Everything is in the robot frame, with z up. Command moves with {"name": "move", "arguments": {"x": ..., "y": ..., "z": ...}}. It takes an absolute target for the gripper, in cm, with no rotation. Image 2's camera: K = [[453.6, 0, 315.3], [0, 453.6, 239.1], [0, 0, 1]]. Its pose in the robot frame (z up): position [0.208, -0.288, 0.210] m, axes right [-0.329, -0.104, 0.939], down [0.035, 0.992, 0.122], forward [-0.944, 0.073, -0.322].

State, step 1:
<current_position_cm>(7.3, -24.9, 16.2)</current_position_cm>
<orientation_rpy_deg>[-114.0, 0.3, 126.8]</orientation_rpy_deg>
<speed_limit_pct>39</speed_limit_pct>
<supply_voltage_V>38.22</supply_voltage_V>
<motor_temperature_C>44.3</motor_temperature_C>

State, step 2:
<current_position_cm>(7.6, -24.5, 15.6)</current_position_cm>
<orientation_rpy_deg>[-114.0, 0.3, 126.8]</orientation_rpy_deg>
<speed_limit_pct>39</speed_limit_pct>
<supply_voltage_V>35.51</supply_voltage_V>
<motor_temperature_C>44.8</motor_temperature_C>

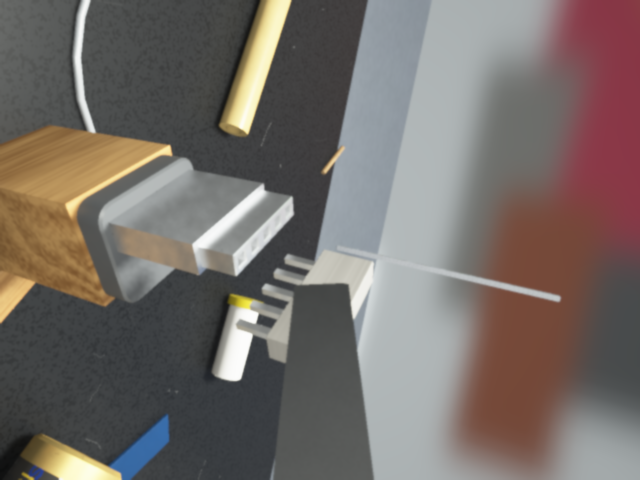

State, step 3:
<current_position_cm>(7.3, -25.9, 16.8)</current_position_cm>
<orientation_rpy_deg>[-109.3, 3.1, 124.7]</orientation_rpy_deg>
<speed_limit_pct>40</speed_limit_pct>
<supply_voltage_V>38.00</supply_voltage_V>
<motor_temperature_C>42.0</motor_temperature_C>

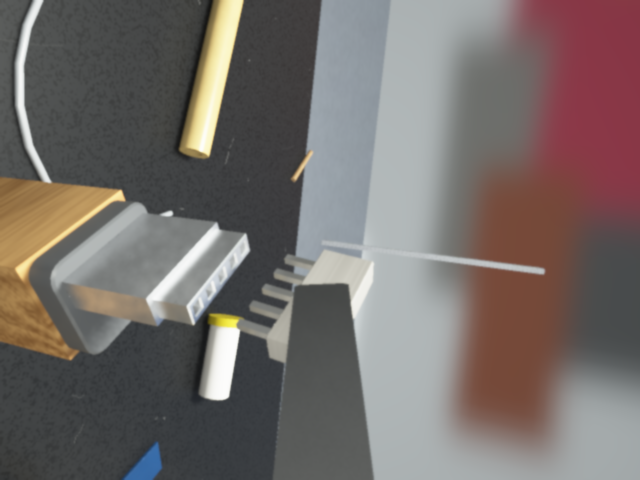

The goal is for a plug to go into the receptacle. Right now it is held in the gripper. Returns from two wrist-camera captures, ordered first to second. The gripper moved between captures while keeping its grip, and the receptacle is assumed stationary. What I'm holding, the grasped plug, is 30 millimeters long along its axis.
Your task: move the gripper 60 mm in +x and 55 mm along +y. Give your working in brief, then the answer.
Now at (7.3, -25.9, 16.8)
Move by (6.0, 5.5, 0.0)
x: 7.3 + 6.0 = 13.3
y: -25.9 + 5.5 = -20.4
z: 16.8 + 0.0 = 16.8
Final answer: {"name": "move", "arguments": {"x": 13.3, "y": -20.4, "z": 16.8}}
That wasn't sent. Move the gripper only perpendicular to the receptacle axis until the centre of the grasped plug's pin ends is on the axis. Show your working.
Now at (7.3, -25.9, 16.8)
Move by (-0.3, -0.1, 0.0)
x: 7.3 - 0.3 = 7.0
y: -25.9 - 0.1 = -26.0
z: 16.8 + 0.0 = 16.8
Final answer: {"name": "move", "arguments": {"x": 7.0, "y": -26.0, "z": 16.8}}
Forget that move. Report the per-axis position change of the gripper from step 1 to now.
(0.0, -1.0, 0.6)
